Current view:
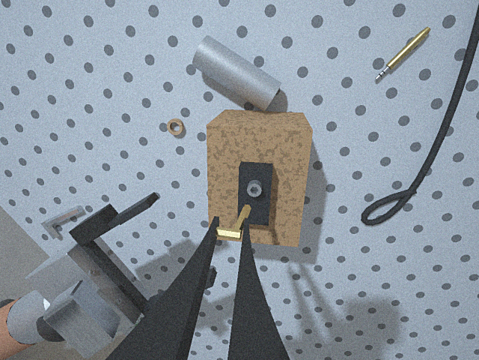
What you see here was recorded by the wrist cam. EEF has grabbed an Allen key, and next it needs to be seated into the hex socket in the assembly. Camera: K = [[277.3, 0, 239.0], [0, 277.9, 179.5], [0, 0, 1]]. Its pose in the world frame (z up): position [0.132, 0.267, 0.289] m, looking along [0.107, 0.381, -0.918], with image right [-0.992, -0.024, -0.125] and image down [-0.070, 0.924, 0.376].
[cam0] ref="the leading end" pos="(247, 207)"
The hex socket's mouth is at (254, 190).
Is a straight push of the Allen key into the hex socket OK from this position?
Not yet. Tilt the Allen key's rear end 6 degrees right, pivoting on its leading end. Move the Allen key 2 mm right and 2 mm towards the camera. Then slide it straight in.
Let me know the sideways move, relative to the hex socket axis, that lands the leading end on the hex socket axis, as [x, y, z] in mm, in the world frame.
[-2.6, -1.8, 0.0]
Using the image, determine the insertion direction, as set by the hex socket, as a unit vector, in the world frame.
[0.00, 0.00, -1.00]
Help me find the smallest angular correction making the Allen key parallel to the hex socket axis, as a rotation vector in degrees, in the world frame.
[0, -6, 0]
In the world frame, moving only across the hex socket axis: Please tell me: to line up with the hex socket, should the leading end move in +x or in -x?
-x
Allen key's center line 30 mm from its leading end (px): (236, 232)
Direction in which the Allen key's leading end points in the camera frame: [0.22, -0.37, 0.90]
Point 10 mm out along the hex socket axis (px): (253, 196)
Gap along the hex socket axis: 24 mm
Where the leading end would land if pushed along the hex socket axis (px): (250, 192)
